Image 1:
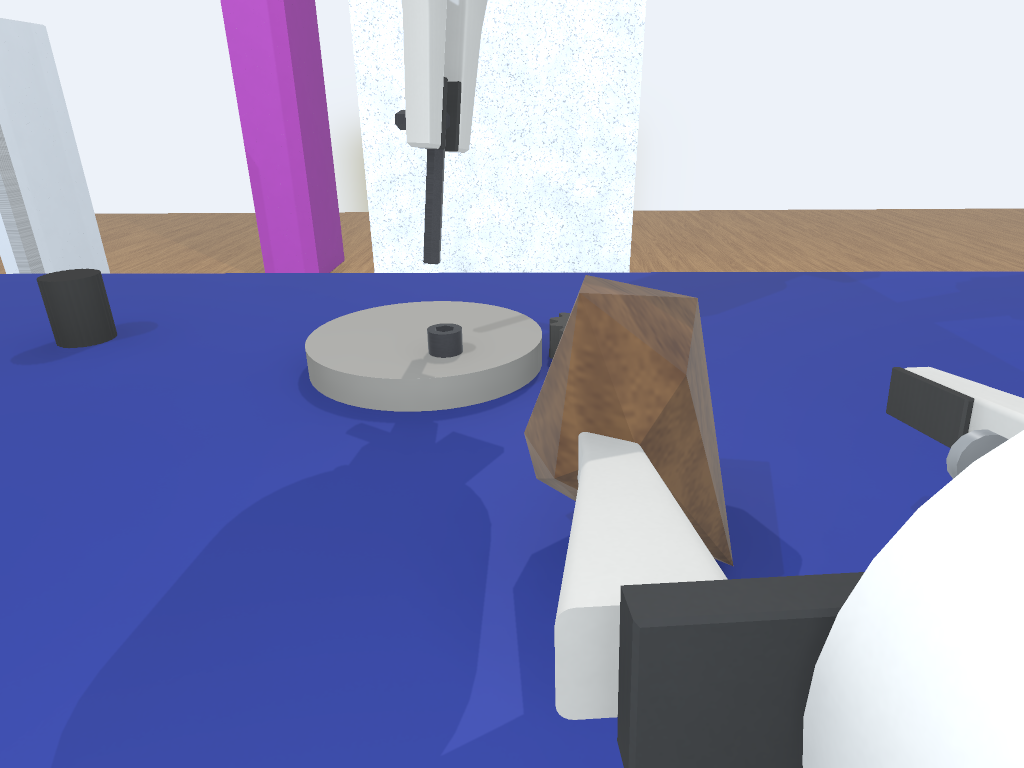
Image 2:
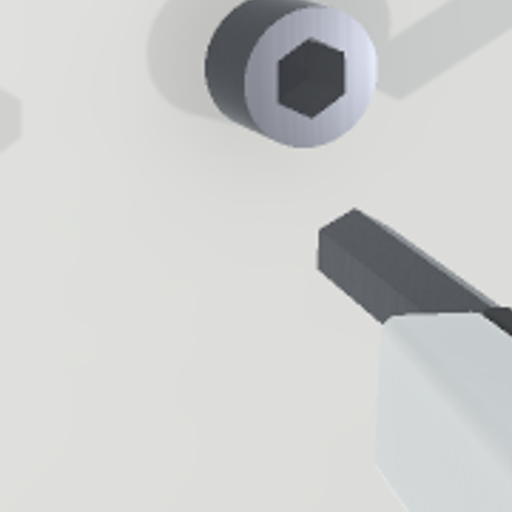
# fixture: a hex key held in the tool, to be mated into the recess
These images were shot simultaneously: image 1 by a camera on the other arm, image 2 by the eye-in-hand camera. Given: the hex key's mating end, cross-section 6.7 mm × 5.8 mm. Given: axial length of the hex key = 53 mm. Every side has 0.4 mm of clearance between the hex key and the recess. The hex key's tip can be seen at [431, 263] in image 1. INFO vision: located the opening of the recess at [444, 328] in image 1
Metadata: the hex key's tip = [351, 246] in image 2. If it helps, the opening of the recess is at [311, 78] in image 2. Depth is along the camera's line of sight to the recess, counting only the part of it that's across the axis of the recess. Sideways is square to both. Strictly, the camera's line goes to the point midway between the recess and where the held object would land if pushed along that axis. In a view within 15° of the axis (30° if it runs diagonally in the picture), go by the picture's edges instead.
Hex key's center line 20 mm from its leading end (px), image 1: [433, 207]
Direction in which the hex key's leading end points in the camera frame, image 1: [-0.07, 0.96, 0.28]
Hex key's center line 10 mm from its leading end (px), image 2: [391, 278]
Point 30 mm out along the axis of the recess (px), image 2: [481, 142]
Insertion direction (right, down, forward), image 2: [-0.20, -0.28, 0.94]
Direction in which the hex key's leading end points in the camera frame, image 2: [-0.05, -0.29, 0.96]
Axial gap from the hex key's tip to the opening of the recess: 22.0 mm
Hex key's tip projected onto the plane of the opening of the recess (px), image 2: [241, 188]
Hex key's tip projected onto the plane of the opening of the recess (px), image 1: [435, 319]

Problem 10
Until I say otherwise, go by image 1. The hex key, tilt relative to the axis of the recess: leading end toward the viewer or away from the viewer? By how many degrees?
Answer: 6° toward

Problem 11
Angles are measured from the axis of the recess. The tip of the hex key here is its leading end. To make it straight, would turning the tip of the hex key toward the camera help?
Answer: No

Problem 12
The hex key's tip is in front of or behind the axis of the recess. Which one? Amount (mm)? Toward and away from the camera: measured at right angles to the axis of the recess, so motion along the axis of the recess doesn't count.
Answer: 11.2 mm behind

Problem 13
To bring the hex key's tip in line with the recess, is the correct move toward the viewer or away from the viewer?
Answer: Toward

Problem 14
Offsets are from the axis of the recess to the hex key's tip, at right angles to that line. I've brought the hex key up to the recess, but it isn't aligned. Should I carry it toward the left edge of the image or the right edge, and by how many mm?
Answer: The right edge, 3.3 mm

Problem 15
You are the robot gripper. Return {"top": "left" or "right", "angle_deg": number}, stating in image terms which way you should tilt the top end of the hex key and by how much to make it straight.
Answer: {"top": "left", "angle_deg": 6}

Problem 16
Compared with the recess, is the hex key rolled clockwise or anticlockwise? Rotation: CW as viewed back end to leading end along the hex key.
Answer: Clockwise

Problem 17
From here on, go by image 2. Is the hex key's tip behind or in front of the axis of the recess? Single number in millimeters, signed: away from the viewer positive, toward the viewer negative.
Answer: -1.4
